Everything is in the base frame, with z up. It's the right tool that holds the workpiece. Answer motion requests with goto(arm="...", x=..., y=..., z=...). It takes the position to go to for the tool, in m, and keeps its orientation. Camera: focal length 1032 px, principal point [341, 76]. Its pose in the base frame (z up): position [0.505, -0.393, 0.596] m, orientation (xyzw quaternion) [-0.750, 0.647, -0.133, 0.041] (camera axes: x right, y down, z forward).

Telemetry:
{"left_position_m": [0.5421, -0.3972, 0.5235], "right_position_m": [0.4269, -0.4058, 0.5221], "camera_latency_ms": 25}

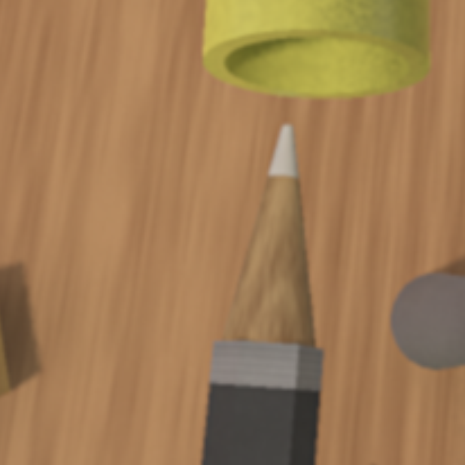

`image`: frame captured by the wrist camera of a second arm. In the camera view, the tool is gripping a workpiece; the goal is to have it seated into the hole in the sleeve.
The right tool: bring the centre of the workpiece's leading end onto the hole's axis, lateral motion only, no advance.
goto(arm="right", x=0.4277, y=-0.4062, z=0.5363)

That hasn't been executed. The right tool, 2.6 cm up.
goto(arm="right", x=0.4269, y=-0.4058, z=0.5481)
